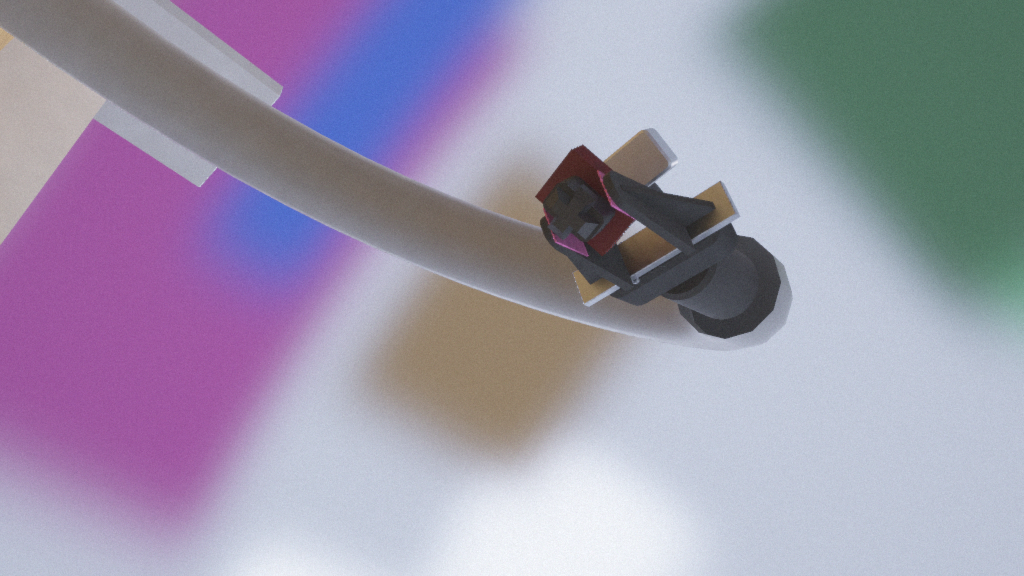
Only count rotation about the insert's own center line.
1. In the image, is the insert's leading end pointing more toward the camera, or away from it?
toward
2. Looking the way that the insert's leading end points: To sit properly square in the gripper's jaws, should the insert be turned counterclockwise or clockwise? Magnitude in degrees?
16° counterclockwise
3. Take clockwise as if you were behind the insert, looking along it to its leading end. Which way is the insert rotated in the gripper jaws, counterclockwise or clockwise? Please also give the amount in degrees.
16° clockwise
